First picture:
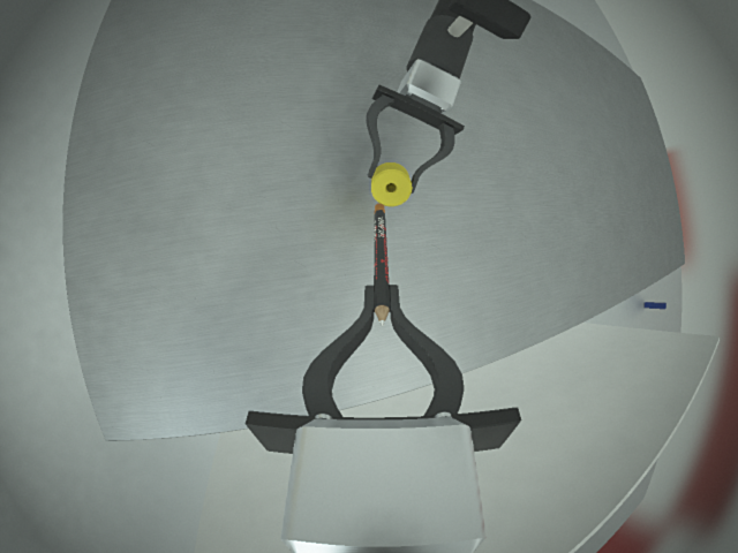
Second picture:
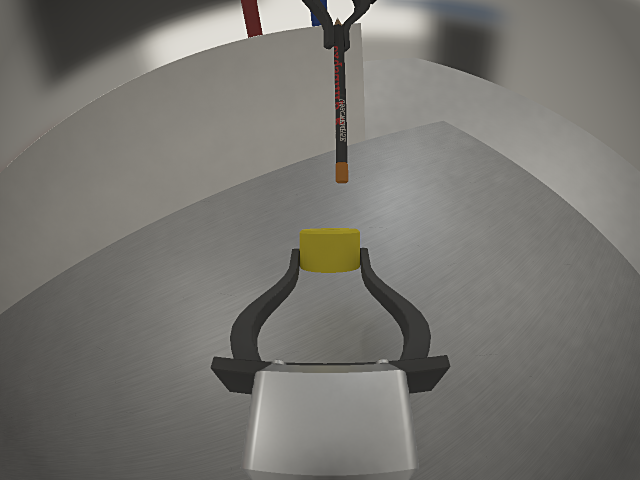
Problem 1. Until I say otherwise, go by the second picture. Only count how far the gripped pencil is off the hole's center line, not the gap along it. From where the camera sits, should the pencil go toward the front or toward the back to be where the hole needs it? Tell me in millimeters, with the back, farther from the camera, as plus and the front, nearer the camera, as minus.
-8.8 mm
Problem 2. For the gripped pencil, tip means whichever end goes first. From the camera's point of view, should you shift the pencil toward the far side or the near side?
The near side
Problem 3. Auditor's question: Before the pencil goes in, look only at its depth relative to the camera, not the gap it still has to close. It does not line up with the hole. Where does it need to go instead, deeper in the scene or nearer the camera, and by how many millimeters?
Nearer the camera, 8.8 mm
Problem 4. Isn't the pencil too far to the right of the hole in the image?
Yes
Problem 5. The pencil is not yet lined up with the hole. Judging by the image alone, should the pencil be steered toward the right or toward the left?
Toward the left
